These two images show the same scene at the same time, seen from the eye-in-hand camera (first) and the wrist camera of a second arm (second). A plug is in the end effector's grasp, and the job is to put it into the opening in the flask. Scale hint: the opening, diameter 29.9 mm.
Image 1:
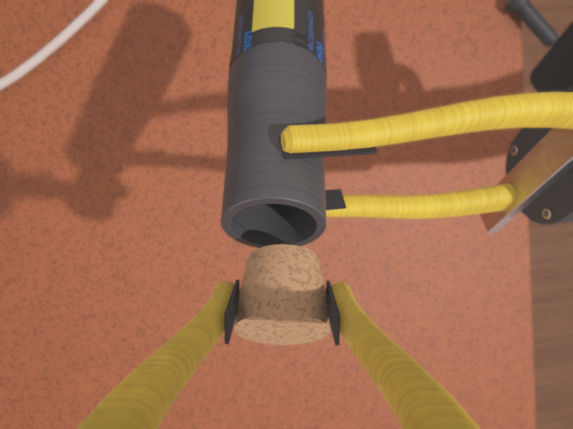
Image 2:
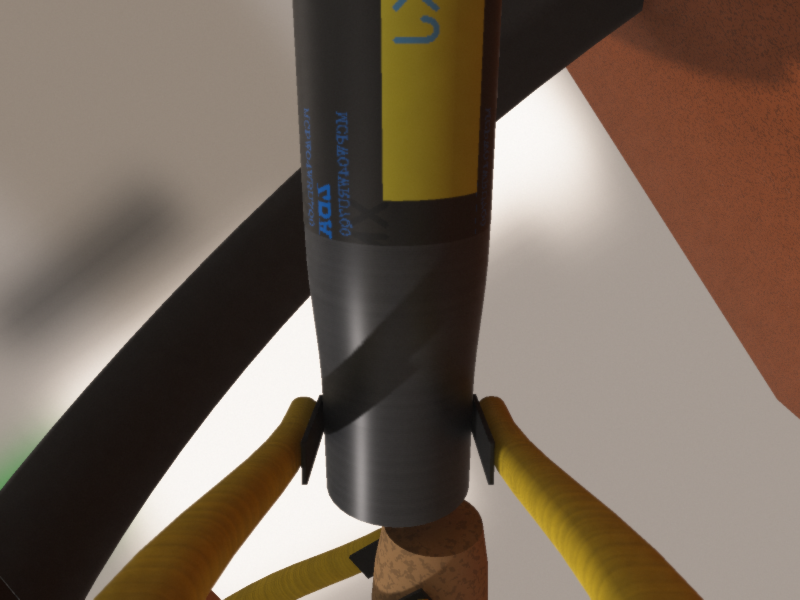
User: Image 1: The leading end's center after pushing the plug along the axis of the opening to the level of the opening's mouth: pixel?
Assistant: (283, 239)
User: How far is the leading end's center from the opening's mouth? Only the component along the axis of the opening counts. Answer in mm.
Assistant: 9 mm
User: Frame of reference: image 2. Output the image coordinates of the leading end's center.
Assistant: (433, 521)
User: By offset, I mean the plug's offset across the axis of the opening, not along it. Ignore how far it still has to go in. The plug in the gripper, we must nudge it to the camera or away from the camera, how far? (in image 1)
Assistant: To the camera, 10 mm.
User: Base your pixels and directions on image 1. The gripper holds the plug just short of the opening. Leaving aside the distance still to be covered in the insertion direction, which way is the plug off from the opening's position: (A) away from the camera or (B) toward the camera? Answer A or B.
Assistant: A
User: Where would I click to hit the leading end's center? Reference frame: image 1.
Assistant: (283, 261)
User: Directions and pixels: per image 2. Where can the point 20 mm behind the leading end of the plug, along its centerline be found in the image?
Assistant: (430, 582)
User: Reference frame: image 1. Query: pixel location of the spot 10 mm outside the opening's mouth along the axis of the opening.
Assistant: (273, 252)
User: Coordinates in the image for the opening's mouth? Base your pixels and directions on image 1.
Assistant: (273, 226)
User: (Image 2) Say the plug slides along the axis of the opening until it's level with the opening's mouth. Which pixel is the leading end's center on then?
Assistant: (433, 493)
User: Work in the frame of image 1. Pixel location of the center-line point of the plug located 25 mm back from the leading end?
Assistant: (282, 329)
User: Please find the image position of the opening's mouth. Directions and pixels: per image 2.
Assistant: (397, 481)
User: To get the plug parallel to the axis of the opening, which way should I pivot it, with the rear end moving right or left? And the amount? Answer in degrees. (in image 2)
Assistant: right, 1°
